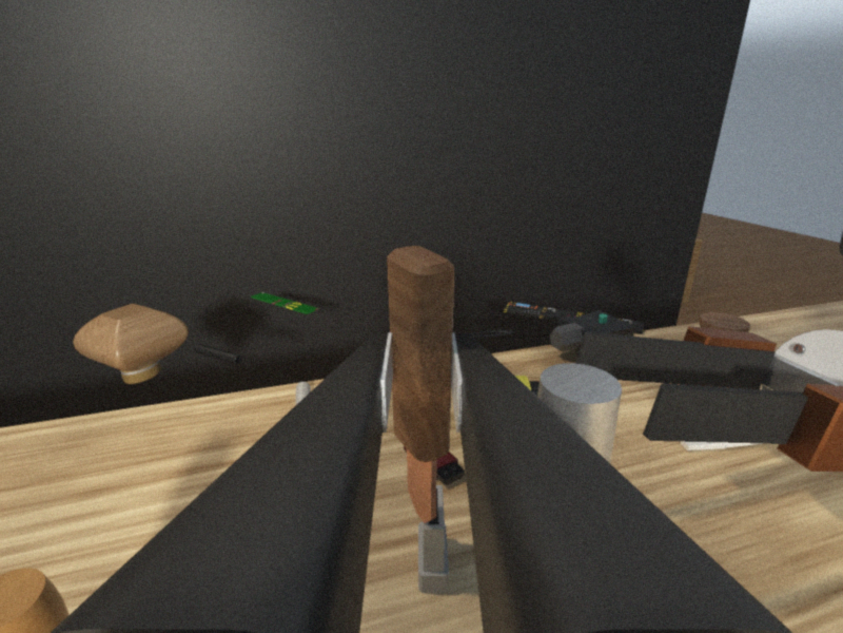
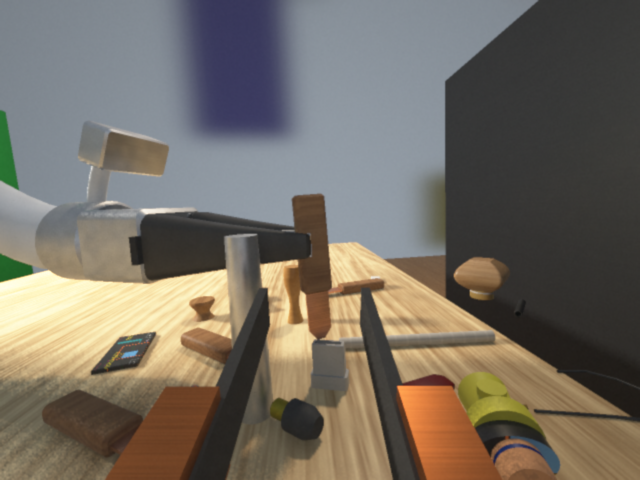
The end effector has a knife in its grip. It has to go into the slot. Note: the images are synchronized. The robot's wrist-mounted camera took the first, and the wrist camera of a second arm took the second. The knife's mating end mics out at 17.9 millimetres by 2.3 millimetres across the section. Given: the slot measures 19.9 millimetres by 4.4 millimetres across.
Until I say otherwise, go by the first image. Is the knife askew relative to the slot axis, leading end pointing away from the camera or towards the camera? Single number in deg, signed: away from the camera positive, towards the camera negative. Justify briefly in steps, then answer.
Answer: Leading end at x=421, y=517
50 mm back along its center line: x=420, y=417
If it were straight, that would be at x=421, y=414
The difference has a component of 3.1 px towards the camera
At about 1.61 px/mm, that's 3.1 / 1.61 = 1.9 mm
Its rear end leans asin(1.9 / 50) = 2° that way, so its leading end points away from the camera
Answer: 2
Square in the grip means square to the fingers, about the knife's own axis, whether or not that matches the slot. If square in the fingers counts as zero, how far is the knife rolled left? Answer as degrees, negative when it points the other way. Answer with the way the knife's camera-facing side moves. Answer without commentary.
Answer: -32
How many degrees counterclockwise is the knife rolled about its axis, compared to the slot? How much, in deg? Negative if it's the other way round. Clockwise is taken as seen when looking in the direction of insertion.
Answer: 32
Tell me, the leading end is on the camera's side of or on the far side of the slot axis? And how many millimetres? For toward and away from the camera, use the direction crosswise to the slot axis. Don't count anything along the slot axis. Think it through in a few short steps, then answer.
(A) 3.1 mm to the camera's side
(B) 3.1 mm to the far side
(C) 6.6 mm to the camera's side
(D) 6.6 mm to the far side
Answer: The first image: leading end at x=421, y=517, slot at x=433, y=505
The second image: leading end at x=321, y=338, slot at x=328, y=342
Let g be the gap along the axis, d the offset away from the first image's camera, and s the offset to the right in the first image
s ≈ -4.8 mm
In the first image it looks -4.6 mm out along the axis: 0.71 g + 0.71 d + 0.01 s = -4.6
In the second image it looks 3.0 mm out along the axis: 0.9 g - 0.11 d - 0.43 s = 3.0
Solving: g = 0.2 mm, d = -6.6 mm
Answer: C
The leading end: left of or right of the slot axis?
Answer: Left
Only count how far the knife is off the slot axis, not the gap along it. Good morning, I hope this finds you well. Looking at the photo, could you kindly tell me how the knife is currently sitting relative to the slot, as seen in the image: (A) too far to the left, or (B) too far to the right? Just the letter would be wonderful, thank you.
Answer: A
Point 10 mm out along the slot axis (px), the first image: x=433, y=487
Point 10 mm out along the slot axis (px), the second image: x=327, y=329
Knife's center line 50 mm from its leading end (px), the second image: x=315, y=275
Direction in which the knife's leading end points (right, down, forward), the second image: [0.09, 0.99, 0.11]
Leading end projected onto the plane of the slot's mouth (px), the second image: x=321, y=338
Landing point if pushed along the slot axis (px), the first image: x=421, y=518
